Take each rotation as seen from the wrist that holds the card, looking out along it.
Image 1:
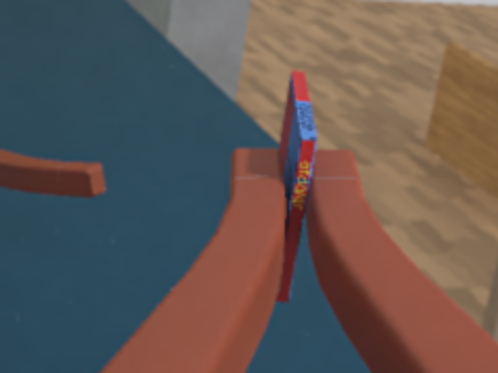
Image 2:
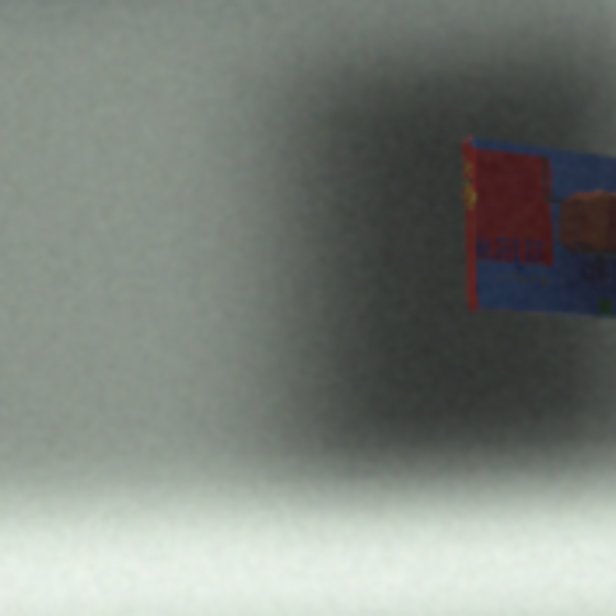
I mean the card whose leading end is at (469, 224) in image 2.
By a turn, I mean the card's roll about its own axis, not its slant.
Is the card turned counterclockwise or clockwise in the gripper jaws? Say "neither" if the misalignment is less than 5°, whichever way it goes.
clockwise
